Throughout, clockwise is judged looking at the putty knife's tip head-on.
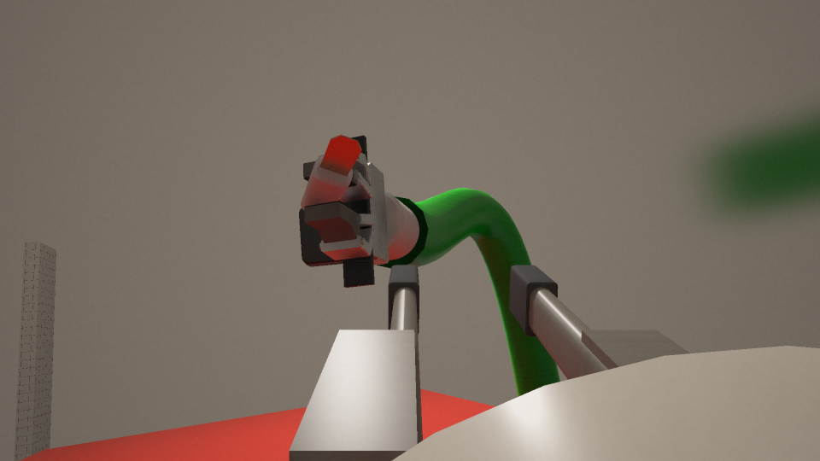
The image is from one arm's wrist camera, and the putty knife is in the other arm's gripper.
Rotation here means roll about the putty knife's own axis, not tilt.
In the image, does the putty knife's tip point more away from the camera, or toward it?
Toward
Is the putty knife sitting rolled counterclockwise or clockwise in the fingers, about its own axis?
Clockwise
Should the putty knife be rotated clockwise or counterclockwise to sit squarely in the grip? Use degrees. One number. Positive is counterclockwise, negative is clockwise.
18
